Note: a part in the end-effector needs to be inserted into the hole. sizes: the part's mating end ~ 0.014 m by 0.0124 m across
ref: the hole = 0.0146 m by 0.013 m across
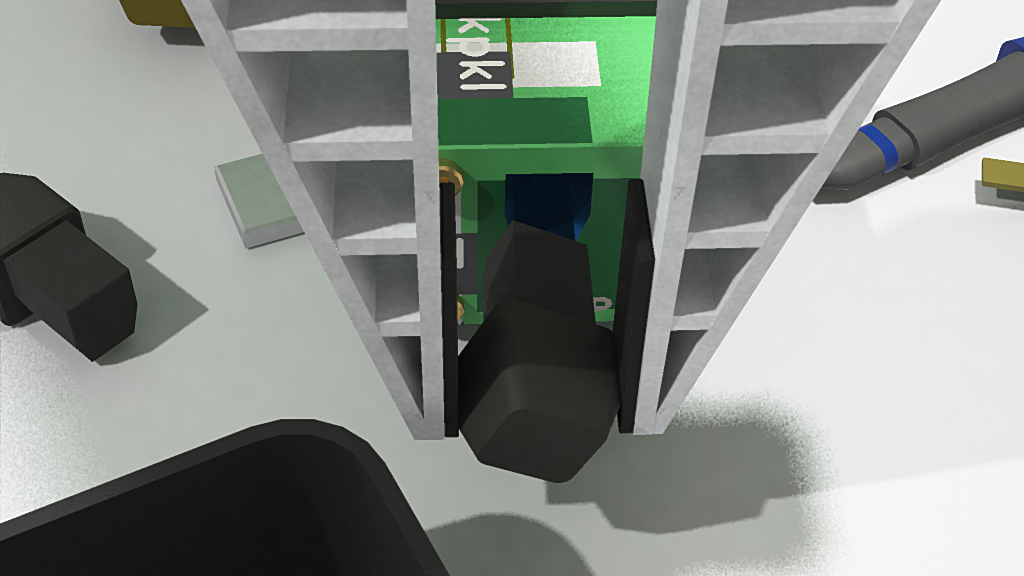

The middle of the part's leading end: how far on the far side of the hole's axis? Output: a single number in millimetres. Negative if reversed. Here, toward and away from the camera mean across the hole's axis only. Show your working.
Leading end at (528, 261), hole at (547, 208)
Gap along the axis ≈ 7.2 mm
Pushed straight in, it lands at (525, 226)
Its miss has a component of 16.3 px farther from the camera
Scale that way ≈ 4.66 px/mm
Offset = 16.3 / 4.66 = 3.5 mm
=> 3.5

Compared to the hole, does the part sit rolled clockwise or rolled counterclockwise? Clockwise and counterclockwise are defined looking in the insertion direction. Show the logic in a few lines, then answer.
Across its leading end, its midline runs from (491, 249) to (564, 273)
Matched to the hole, that would run from (486, 262) to (569, 260)
So it's rolled about 26° clockwise
=> clockwise
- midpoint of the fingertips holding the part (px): (536, 396)
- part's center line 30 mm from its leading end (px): (539, 421)
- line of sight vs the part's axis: 47°
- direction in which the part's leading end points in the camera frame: [-0.04, -0.74, 0.67]
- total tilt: 0°
